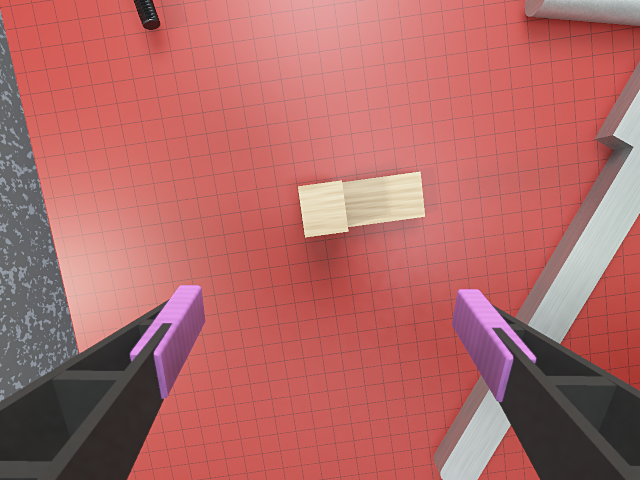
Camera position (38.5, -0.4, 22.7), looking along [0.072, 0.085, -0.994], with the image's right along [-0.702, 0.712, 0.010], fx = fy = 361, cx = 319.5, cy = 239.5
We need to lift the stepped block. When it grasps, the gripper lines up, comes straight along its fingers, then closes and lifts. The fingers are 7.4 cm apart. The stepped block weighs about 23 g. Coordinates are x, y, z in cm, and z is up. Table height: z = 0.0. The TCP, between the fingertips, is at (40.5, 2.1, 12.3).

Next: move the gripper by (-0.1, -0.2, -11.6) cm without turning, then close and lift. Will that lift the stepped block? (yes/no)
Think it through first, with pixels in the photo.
Open fingertips: (260, 246) and (380, 248)
Their height above the table: 0.7 cm
Way in: clear.
Between the pads: nothing. They close 0.5 cm to the side of it.
Answer: no
